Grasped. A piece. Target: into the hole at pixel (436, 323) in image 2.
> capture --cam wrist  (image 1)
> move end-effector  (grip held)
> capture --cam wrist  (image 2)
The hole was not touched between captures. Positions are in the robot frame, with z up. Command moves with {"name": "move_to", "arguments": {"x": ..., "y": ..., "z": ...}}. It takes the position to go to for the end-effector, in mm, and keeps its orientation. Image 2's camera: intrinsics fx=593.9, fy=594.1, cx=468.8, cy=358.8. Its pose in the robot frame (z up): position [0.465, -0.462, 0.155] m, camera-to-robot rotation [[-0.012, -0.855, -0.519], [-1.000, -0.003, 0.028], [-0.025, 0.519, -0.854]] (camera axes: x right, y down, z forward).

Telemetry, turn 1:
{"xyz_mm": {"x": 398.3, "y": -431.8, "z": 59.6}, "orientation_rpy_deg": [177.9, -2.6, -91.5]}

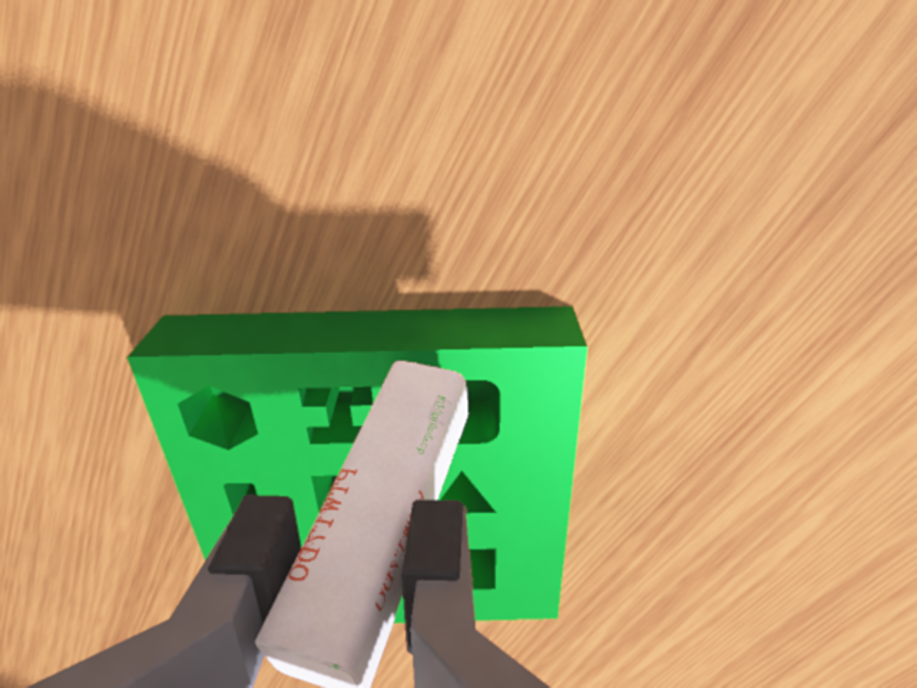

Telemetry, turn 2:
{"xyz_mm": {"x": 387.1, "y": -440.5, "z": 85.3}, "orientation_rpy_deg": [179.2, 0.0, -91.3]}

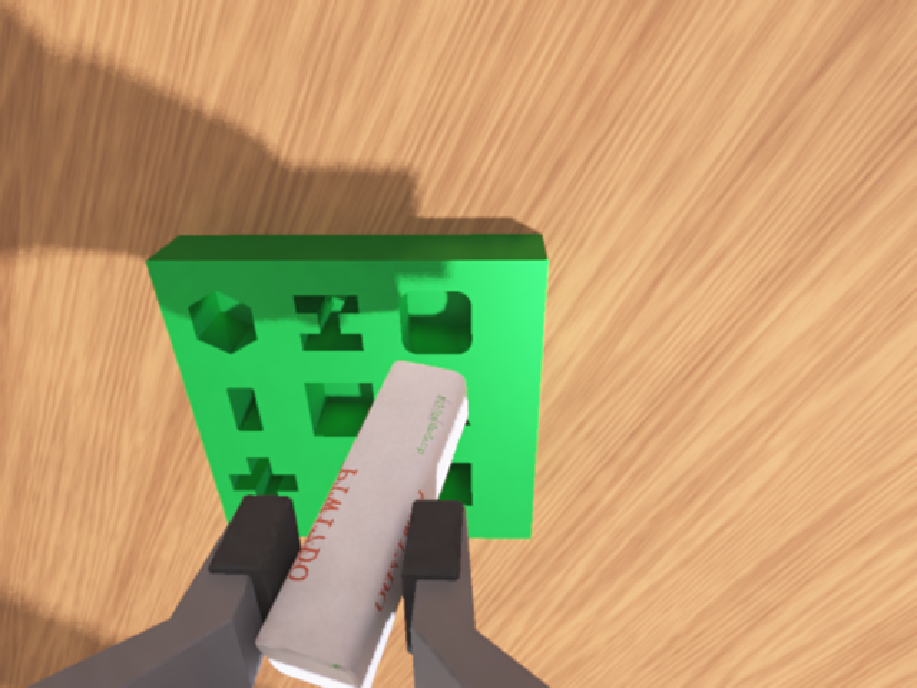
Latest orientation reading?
[179.2, 0.0, -91.3]
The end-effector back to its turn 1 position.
{"name": "move_to", "arguments": {"x": 398.3, "y": -431.8, "z": 59.6}}
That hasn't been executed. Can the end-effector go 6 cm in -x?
{"name": "move_to", "arguments": {"x": 327.1, "y": -440.5, "z": 85.3}}
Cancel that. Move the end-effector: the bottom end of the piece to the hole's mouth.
{"name": "move_to", "arguments": {"x": 383.6, "y": -438.8, "z": 50.0}}
